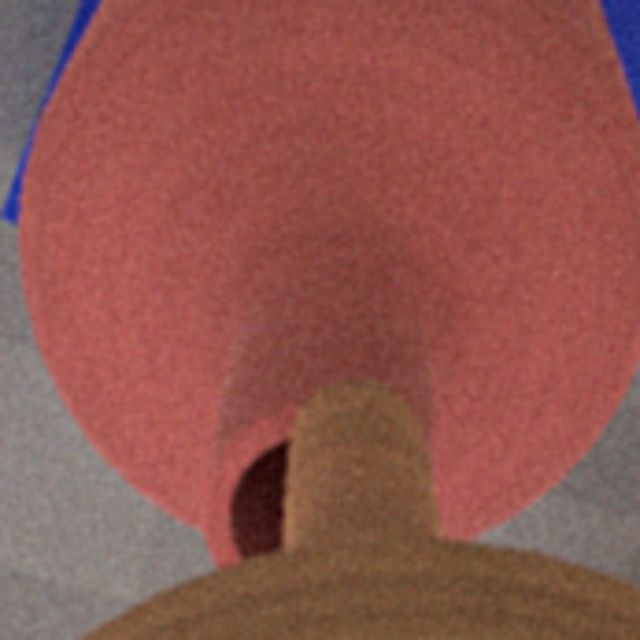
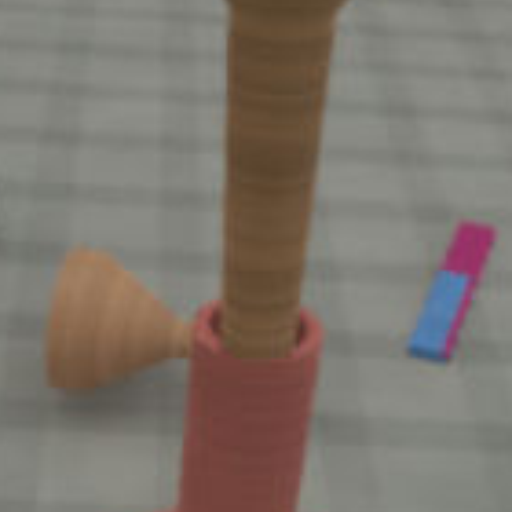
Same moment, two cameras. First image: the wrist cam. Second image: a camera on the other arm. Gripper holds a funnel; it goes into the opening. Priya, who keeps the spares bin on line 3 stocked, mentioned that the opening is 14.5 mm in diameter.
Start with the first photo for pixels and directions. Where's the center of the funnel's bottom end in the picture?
x=356, y=442
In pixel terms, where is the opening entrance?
x=319, y=519
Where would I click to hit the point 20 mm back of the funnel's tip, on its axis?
x=363, y=544
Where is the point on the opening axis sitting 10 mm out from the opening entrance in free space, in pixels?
x=314, y=572
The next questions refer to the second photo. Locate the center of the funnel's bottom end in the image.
x=257, y=340
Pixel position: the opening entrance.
x=258, y=325
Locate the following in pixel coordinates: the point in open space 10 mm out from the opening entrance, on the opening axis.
x=265, y=264
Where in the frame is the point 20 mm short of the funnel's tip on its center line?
x=267, y=211
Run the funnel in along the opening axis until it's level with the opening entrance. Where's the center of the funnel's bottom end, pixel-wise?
x=255, y=356
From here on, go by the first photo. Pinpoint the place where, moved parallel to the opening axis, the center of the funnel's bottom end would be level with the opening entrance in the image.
x=356, y=430
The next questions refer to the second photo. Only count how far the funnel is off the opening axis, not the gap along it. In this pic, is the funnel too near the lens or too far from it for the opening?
Too near
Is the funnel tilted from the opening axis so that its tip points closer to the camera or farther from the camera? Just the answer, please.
Farther
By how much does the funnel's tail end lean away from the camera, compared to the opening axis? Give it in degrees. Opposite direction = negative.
-2
